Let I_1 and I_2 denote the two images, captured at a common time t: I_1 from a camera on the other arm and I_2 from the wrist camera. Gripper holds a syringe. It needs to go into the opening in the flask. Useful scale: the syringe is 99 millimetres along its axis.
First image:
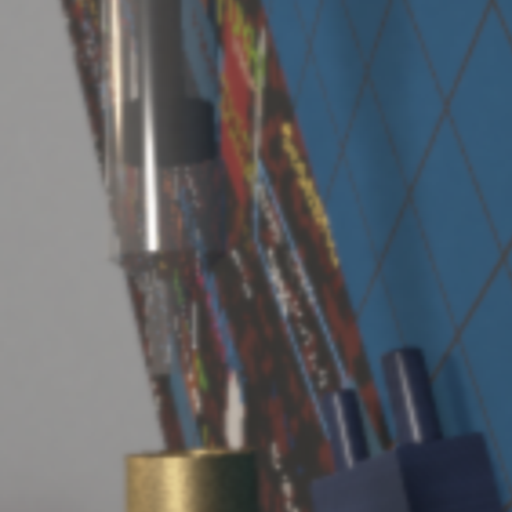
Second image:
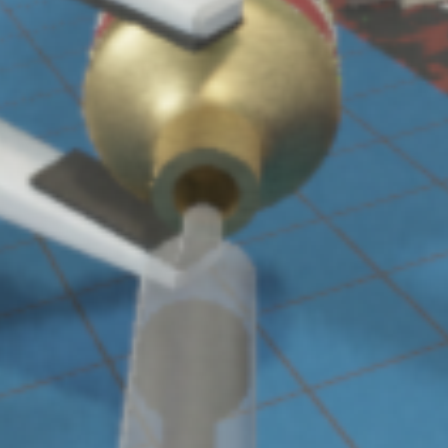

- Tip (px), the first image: [171, 374]
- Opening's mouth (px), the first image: [190, 452]
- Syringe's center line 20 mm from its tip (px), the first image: [165, 195]
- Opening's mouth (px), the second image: [206, 194]
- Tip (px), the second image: [203, 219]
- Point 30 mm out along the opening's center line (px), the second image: [196, 339]
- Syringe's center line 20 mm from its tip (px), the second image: [196, 318]
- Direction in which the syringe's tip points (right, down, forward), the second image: [0.02, -0.39, 0.92]
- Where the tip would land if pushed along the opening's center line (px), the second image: [205, 183]
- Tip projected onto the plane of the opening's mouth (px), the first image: [174, 453]

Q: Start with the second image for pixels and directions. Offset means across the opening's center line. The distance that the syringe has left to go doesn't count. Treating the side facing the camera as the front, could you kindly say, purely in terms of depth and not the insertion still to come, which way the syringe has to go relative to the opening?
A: Toward the back

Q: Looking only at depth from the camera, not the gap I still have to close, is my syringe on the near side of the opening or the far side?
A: It's on the near side.
